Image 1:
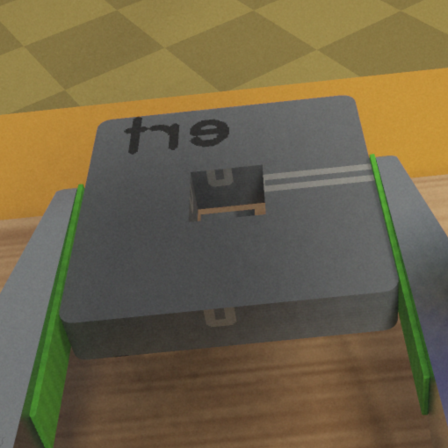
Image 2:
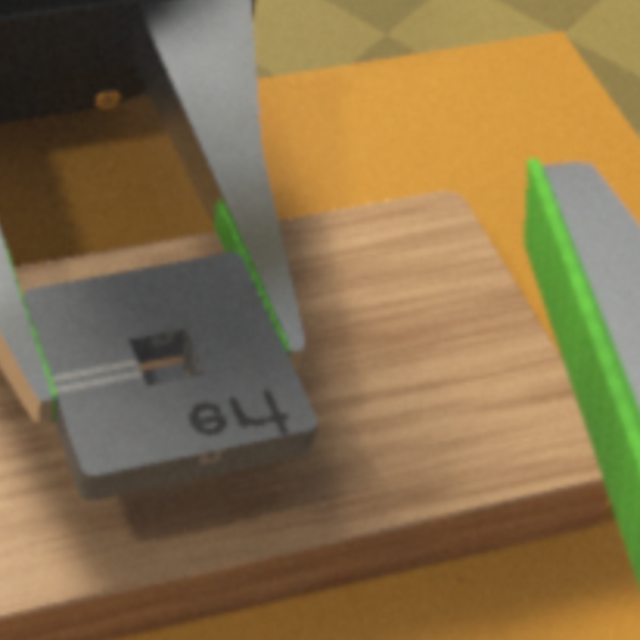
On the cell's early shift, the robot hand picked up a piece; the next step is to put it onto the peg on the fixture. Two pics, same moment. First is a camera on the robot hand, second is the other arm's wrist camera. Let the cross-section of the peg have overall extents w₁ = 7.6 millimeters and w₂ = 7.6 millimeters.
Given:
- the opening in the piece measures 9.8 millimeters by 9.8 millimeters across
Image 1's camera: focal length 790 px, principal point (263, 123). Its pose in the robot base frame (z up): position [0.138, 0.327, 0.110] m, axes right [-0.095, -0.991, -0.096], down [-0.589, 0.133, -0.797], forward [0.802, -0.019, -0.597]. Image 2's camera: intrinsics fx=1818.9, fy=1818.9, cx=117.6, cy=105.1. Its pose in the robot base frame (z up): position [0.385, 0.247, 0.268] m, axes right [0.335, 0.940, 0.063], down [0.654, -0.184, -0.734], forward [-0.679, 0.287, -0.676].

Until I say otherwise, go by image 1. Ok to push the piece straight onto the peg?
Yes. It's lined up and straight, so guide it straight on.

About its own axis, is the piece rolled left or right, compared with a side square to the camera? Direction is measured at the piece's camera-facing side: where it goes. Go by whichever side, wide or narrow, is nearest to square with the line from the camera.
left
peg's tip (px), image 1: (227, 230)
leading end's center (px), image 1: (233, 230)
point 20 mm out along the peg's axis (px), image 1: (207, 112)
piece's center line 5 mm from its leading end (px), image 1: (228, 203)
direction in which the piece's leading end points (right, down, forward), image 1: [0.10, 0.80, 0.59]
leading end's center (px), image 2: (163, 384)
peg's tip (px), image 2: (167, 385)
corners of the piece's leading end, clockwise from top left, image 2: (19, 317), (234, 277), (315, 454), (82, 504)
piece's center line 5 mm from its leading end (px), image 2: (165, 364)
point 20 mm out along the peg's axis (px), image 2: (178, 304)
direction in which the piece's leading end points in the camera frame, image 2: [-0.06, 0.73, 0.68]
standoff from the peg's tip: 0.2 mm
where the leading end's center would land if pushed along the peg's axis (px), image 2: (162, 384)
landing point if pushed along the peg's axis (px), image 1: (233, 231)

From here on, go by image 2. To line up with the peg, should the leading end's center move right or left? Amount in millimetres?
0.8 mm right
